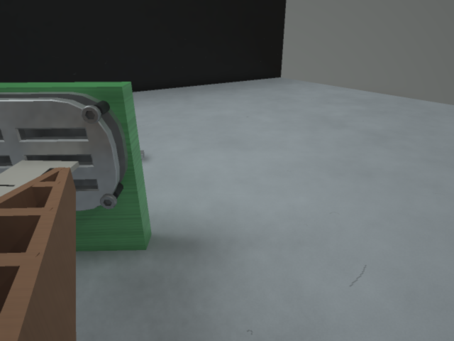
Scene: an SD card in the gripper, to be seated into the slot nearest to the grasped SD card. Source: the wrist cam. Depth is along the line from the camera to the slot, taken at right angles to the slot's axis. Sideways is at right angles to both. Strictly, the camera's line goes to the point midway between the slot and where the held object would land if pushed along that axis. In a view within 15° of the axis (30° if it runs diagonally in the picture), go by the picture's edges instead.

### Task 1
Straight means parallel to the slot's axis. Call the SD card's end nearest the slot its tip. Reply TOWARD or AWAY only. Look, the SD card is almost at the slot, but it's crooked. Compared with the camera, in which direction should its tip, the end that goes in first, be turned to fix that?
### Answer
AWAY

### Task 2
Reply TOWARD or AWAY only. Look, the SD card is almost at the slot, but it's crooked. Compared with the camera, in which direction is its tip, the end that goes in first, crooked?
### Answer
TOWARD

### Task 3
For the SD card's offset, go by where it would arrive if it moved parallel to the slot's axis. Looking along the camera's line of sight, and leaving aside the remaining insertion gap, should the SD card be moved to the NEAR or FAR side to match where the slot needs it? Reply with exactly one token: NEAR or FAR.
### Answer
NEAR
